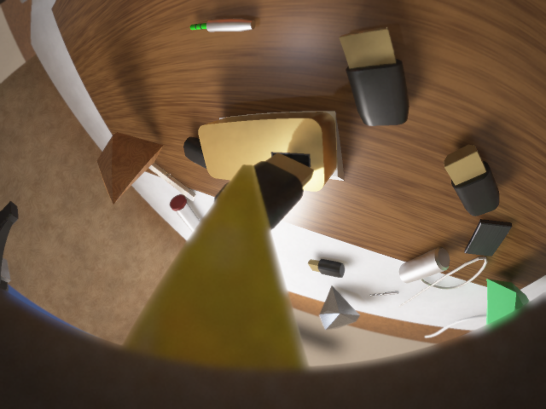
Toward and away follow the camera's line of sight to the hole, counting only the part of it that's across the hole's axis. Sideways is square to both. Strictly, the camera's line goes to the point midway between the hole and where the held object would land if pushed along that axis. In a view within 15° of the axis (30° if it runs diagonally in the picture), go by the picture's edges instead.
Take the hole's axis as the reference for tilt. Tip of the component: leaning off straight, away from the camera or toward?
Toward
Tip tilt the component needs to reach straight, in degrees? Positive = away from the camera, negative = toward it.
+3°
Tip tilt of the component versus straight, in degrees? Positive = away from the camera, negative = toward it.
-3°
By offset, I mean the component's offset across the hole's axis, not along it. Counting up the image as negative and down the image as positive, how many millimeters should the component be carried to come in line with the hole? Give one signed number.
-3 mm
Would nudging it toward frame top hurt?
No
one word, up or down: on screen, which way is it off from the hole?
down
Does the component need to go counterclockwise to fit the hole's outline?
Yes
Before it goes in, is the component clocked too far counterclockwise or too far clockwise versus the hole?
clockwise
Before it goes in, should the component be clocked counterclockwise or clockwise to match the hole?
counterclockwise
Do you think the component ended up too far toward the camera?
Yes
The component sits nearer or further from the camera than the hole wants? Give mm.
Nearer, 4 mm.
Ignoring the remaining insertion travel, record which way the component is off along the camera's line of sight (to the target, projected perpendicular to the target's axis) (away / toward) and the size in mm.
Toward, 4 mm
